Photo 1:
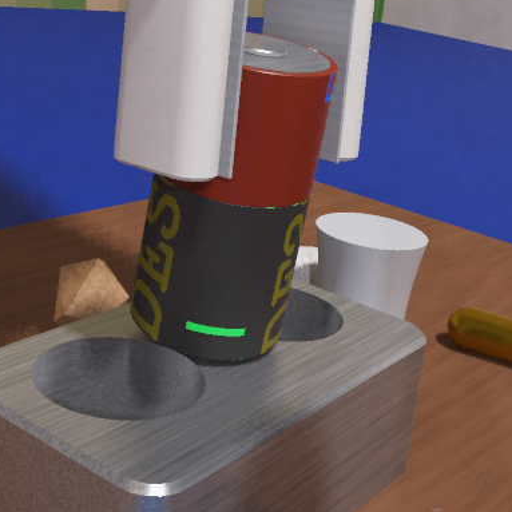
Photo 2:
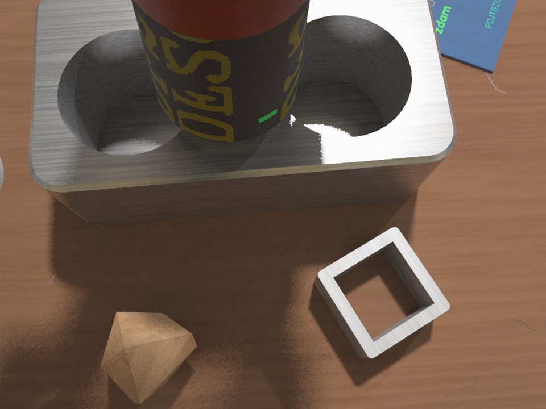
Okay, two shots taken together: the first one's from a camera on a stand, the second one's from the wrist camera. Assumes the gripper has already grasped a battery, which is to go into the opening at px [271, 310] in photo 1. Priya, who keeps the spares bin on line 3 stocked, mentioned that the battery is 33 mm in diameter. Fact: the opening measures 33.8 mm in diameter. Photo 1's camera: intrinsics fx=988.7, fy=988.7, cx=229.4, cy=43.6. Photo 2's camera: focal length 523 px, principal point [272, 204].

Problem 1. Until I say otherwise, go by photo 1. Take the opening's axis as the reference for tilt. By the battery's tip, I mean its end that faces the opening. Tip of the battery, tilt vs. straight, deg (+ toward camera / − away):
-5°
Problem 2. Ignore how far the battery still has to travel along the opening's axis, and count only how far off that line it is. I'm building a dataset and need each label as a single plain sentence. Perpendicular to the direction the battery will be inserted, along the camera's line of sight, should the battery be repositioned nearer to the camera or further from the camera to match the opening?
It should be repositioned further from the camera.
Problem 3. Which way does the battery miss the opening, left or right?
left
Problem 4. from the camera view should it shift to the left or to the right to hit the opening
to the right
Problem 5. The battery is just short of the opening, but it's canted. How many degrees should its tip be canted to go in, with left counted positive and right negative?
-4°
